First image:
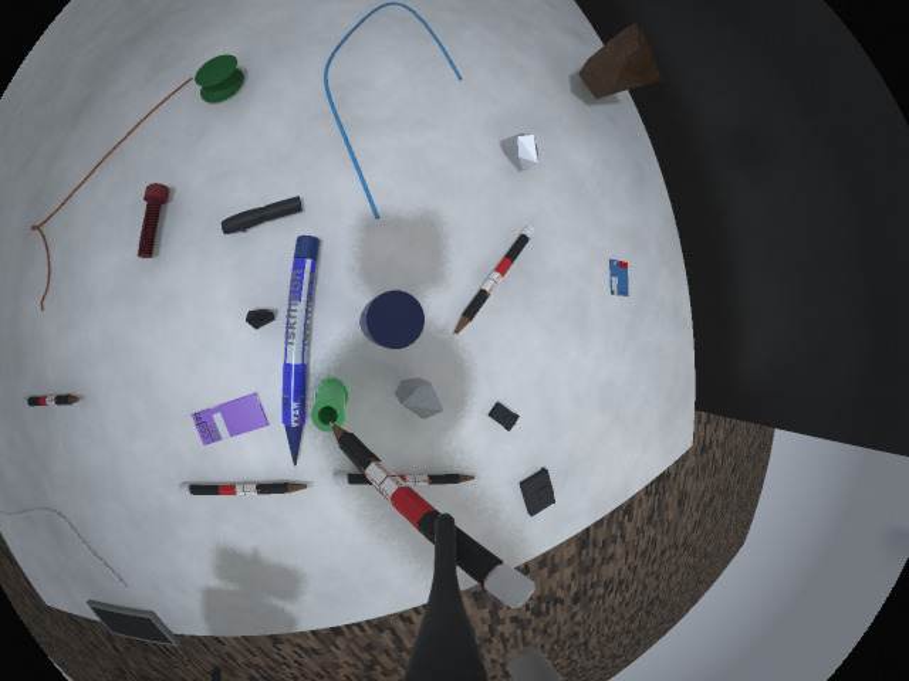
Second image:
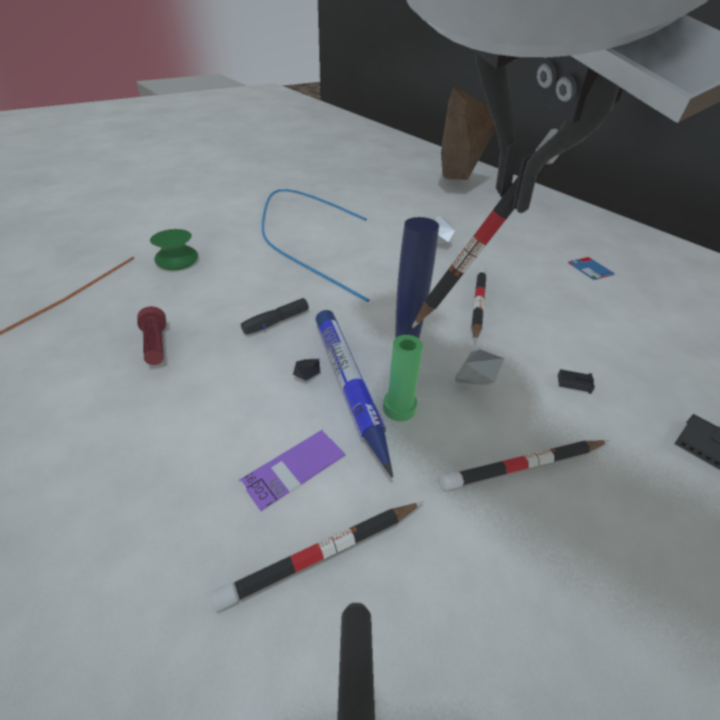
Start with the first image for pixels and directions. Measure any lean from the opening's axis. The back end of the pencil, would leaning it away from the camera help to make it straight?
No
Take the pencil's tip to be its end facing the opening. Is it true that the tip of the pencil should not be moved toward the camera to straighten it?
Yes
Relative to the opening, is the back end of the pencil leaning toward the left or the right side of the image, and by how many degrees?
Toward the right side, 25.5 degrees
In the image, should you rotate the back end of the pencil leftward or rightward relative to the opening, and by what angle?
Leftward, 25.5°
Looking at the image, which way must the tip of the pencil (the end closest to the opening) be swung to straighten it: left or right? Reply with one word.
right
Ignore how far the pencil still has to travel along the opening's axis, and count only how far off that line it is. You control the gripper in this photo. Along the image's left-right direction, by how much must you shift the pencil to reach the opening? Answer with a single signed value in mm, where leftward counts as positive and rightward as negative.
+1.6 mm
